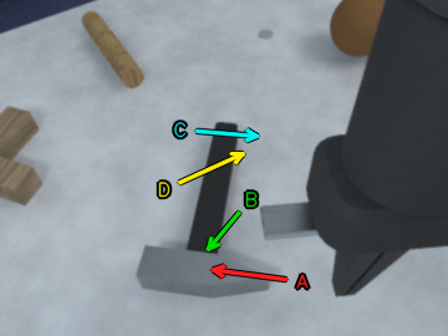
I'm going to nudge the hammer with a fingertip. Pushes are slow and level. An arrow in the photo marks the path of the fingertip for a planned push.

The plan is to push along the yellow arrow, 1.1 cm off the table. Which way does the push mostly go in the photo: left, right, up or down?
right

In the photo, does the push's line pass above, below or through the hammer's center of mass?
Above it

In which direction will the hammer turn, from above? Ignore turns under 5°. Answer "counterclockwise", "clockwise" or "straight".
clockwise
